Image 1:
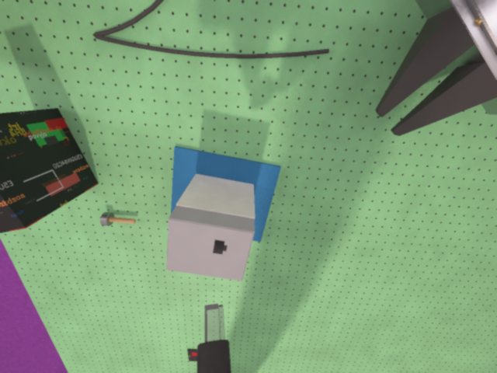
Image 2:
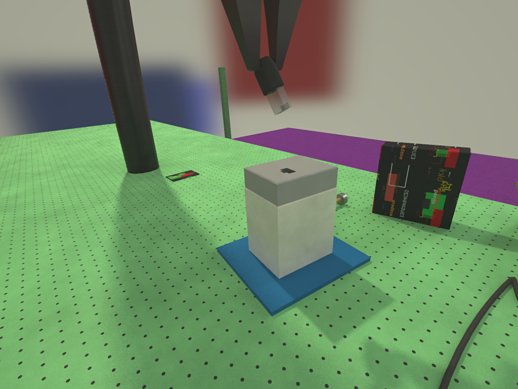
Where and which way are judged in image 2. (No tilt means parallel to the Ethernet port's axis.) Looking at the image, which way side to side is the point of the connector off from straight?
Right

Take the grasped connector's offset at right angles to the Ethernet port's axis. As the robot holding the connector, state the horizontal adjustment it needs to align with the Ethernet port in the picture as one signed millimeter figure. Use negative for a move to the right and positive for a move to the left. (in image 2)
-3.1 mm

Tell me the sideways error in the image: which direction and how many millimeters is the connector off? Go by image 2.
Left, 3.1 mm

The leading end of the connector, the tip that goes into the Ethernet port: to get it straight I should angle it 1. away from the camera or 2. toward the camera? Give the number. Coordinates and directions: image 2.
1

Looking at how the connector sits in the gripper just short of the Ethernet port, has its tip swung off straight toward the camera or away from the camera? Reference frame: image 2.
Its tip has swung 10° toward the camera.
